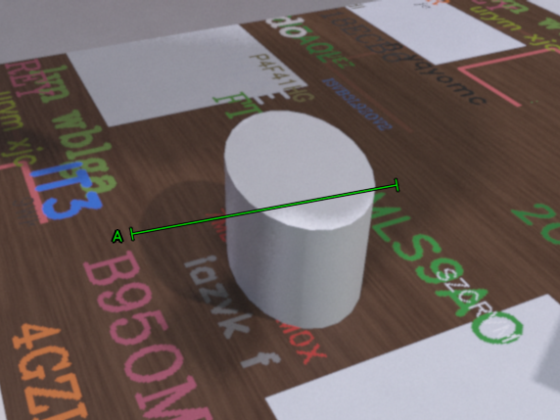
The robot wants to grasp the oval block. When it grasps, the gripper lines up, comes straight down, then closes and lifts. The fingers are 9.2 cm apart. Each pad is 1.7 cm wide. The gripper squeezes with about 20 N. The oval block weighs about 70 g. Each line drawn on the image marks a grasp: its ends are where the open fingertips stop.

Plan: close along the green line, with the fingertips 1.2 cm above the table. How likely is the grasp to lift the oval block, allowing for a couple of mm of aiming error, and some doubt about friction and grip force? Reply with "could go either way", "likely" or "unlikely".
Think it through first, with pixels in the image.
Open fingertips: [131, 233] and [396, 185]
Way in: clear.
The fingers overlap it by 2.4 cm from their tips.
Width at the pads: 4.0 cm
Once gripped, the pads press on it about 5° from head-on.
Weight: about 70 g
Center of mass: [294, 212], 1.2 cm horizontally from the middle of where it's gripped
The pads can hold that.
Answer: likely
